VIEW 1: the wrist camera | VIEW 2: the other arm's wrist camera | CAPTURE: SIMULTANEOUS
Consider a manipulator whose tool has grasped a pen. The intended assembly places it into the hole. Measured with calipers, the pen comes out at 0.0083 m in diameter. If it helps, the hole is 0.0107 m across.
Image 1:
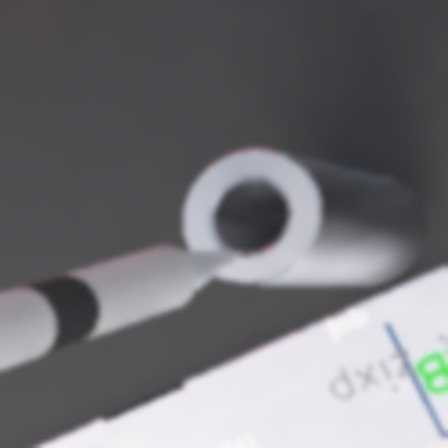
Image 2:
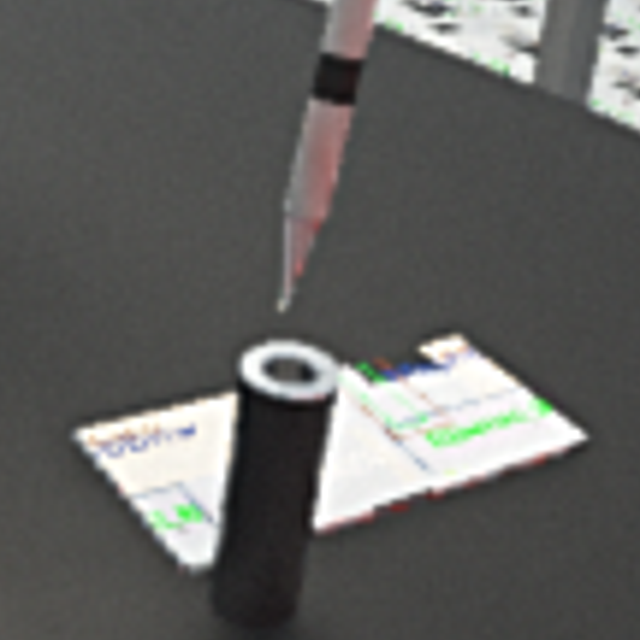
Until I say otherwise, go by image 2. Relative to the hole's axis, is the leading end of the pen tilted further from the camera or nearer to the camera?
Nearer
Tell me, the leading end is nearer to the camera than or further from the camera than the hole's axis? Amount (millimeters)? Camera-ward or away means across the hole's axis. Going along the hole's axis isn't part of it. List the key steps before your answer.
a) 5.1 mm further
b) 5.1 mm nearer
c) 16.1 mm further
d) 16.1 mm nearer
Image 2: leading end at (281, 308), hole at (291, 368)
Image 1: leading end at (239, 253), hole at (248, 216)
Let g be the gap along the axis, d the offset away from image 2's camera, and s the offset to the right in image 2
s ≈ -3.6 mm
In image 2 it looks 11.4 mm out along the axis: 0.85 g + 0.53 d = 11.4
In image 1 it looks 5.2 mm across the axis (down is positive): 1.0 d - 0.02 s = 5.2
Solving: g = 10.2 mm, d = 5.1 mm
Answer: a
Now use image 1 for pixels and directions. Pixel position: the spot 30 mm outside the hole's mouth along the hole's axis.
(166, 206)
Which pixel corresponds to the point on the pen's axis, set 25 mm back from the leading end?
(144, 284)
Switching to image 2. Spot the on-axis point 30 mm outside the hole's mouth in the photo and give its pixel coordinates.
(312, 232)
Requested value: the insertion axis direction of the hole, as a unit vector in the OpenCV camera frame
[-0.09, 0.92, 0.39]
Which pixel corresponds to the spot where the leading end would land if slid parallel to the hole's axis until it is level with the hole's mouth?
(275, 352)
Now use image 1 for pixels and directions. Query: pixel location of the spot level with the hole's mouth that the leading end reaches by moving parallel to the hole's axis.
(264, 254)
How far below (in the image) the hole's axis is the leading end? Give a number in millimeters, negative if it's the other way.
5.3
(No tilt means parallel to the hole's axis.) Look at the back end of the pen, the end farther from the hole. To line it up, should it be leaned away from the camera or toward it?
Toward it
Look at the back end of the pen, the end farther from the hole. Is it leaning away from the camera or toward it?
Away
